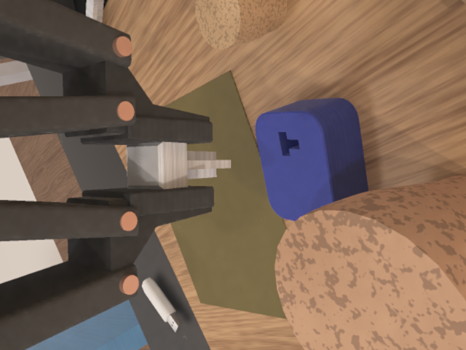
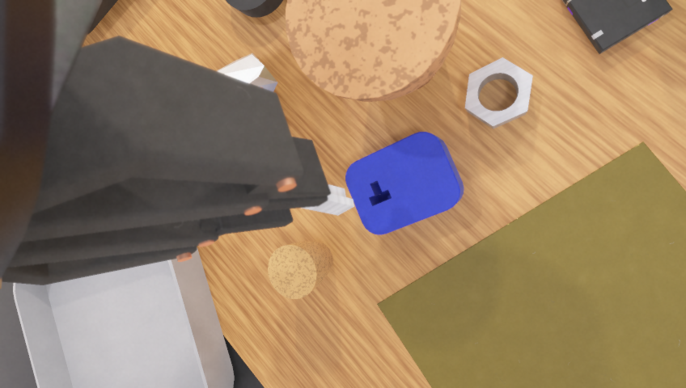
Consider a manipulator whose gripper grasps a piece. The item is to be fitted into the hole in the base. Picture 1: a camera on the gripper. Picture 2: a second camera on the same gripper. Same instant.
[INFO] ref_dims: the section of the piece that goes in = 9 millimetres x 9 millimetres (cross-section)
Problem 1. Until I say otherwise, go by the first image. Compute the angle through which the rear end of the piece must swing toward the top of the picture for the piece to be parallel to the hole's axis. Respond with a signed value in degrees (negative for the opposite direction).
-10

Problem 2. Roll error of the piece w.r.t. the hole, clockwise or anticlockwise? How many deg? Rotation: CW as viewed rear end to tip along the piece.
Anticlockwise, 1°

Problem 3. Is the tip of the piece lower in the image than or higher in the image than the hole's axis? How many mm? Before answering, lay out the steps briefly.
Tip at (219, 164), hole at (289, 144)
Gap along the axis ≈ 36.3 mm
Pushed straight in, it lands at (288, 135)
Its miss has a component of 8.0 px toward the top of the picture
Scale that way ≈ 2.5 px/mm
Offset = 8.0 / 2.5 = 3.2 mm
So: Higher, 3.2 mm

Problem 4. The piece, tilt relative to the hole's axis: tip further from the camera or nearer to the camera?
Further

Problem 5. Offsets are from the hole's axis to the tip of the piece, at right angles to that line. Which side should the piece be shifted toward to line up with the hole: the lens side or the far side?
the far side

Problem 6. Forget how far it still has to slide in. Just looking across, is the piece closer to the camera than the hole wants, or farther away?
closer

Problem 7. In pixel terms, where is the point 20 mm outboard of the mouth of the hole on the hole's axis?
(253, 159)

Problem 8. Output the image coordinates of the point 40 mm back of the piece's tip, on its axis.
(147, 165)

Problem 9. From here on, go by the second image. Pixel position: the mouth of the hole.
(377, 192)

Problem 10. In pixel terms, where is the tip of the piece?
(344, 200)

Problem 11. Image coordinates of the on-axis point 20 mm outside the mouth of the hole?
(364, 194)

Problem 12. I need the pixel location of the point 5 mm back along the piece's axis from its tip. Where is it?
(334, 198)

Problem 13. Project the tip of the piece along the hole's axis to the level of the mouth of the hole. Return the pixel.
(371, 194)

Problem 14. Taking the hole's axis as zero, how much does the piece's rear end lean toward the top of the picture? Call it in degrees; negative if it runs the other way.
19
